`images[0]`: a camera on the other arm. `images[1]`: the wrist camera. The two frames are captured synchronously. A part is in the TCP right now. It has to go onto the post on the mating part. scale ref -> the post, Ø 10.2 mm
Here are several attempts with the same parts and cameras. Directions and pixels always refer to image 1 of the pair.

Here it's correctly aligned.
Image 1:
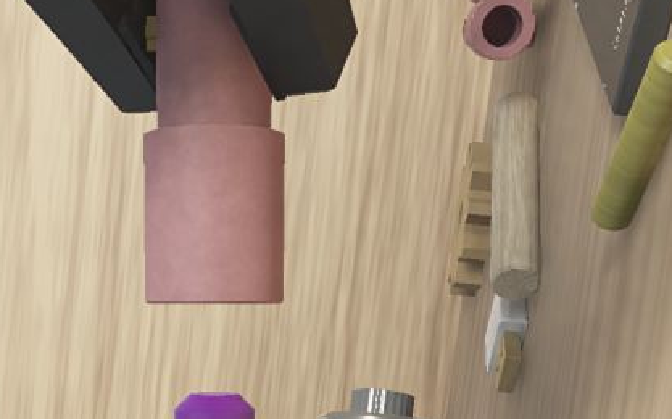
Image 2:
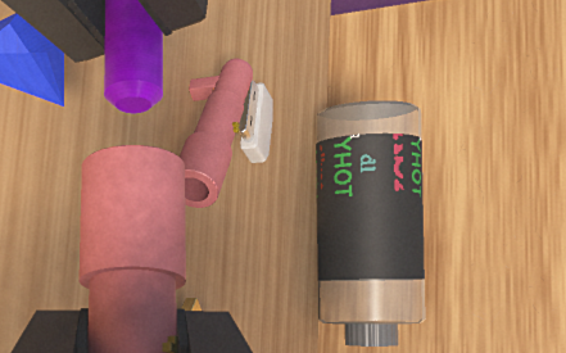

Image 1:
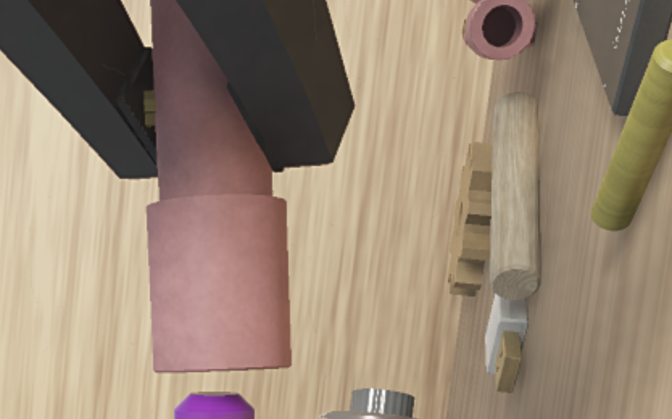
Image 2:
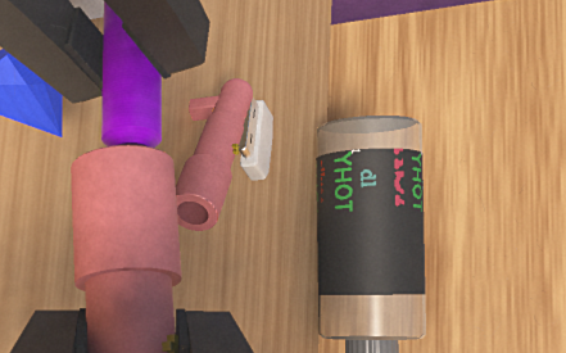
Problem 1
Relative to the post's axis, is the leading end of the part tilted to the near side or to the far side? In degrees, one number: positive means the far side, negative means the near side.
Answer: -2
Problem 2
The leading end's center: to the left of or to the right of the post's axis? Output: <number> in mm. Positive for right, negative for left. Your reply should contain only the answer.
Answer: 1.0
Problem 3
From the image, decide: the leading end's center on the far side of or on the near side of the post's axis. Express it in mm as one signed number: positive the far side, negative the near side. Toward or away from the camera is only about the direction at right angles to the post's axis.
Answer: -1.2
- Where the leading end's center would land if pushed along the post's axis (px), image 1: (222, 394)

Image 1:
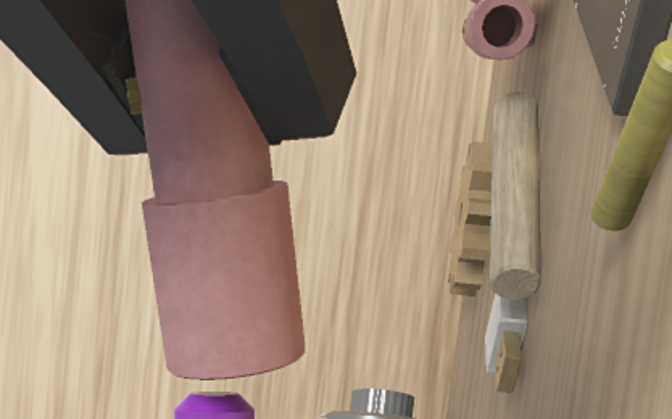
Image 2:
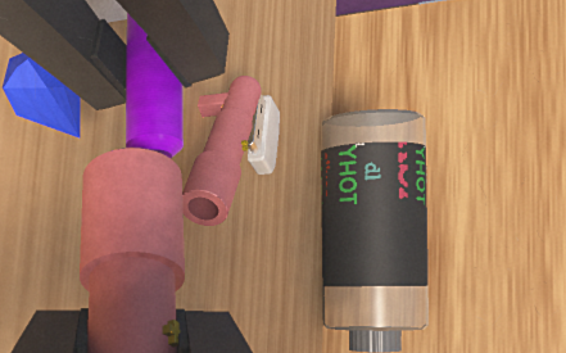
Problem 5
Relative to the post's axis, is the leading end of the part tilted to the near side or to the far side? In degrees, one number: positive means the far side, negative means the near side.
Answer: 12
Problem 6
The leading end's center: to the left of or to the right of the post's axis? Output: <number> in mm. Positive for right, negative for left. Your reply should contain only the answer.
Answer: 2.7
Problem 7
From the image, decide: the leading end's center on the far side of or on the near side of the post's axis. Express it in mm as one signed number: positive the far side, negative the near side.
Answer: -3.0
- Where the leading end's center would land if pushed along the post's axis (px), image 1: (236, 395)
